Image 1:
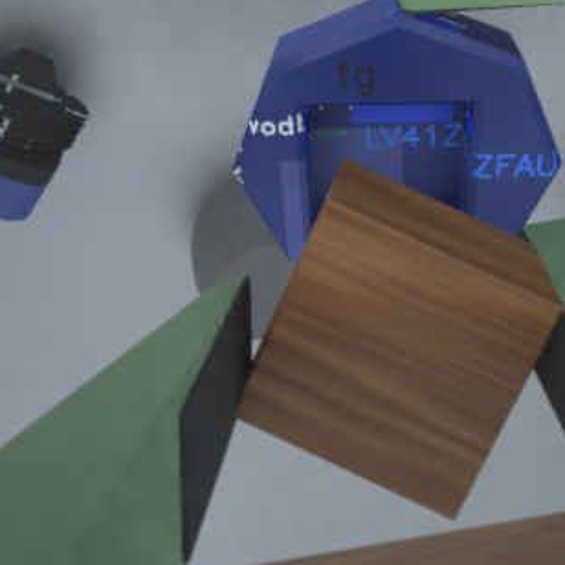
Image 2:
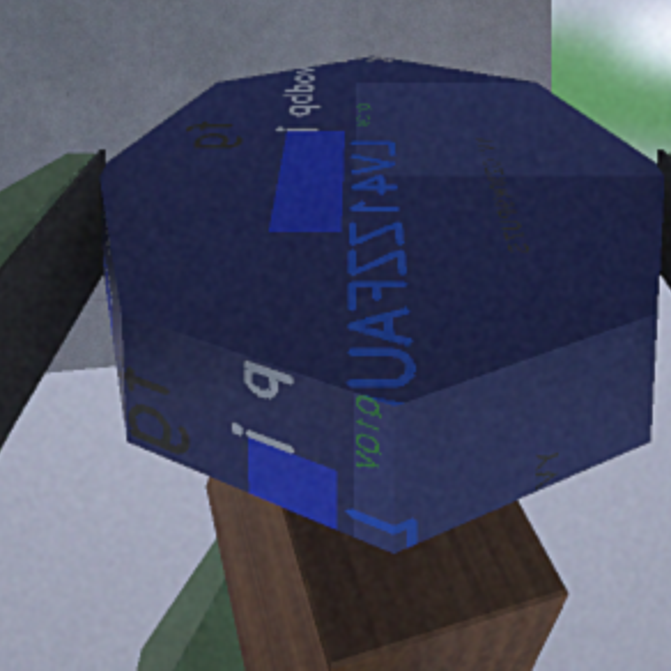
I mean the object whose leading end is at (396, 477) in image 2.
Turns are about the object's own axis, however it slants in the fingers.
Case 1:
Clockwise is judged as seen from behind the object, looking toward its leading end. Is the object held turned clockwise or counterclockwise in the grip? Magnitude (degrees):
25° clockwise
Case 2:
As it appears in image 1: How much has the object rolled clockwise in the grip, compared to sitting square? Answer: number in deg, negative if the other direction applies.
25
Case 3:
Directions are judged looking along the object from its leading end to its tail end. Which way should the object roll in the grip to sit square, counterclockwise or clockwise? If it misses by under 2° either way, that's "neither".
clockwise
